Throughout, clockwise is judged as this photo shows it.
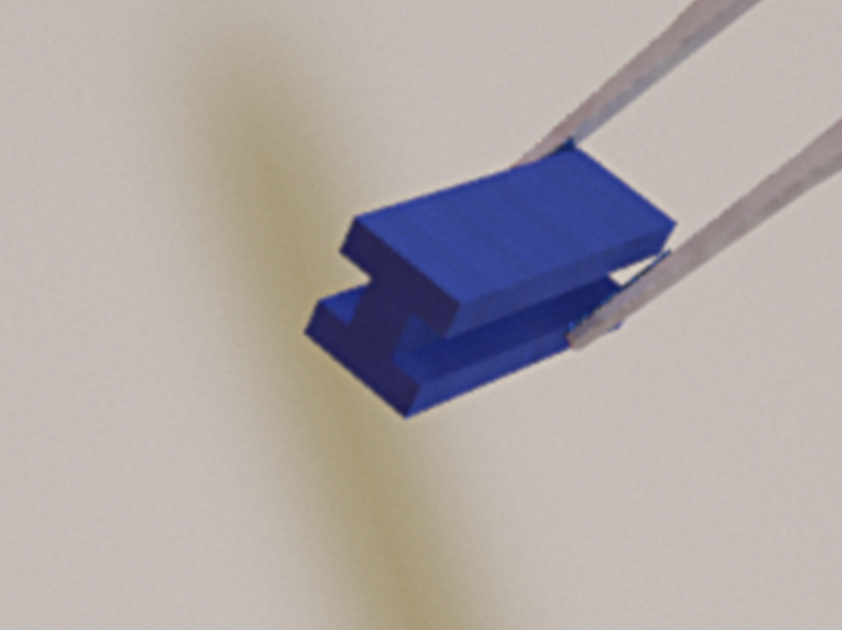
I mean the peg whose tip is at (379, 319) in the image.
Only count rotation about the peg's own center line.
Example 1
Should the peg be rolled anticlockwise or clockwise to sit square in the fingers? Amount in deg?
clockwise, 8°
